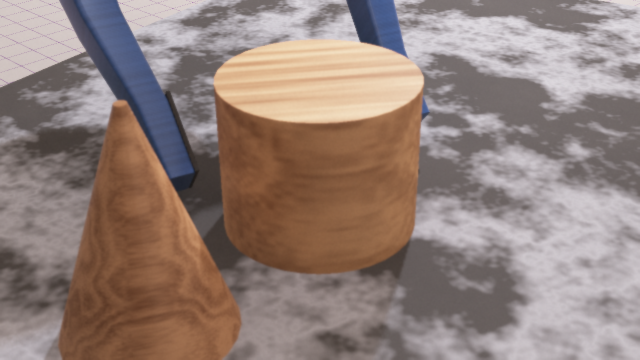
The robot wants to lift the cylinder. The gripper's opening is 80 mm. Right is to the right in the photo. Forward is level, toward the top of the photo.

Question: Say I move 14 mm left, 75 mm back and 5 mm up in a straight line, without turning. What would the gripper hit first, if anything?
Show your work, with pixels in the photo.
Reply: Path of the gripper's tip: [303, 151] to [246, 267]
Height above the table: 10 mm to 15 mm
After 27 mm, a finger hits the cylinder at [399, 146].
Answer: The cylinder
